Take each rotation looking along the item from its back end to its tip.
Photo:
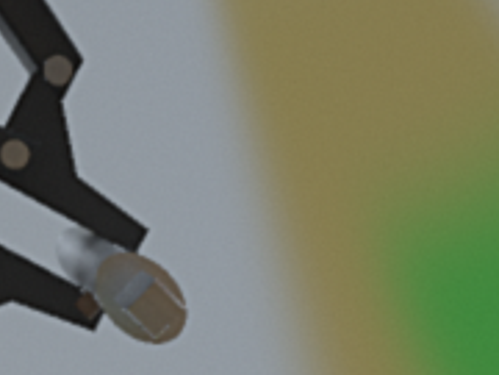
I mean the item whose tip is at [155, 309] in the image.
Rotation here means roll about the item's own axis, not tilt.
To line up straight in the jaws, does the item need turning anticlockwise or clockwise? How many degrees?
16 deg clockwise
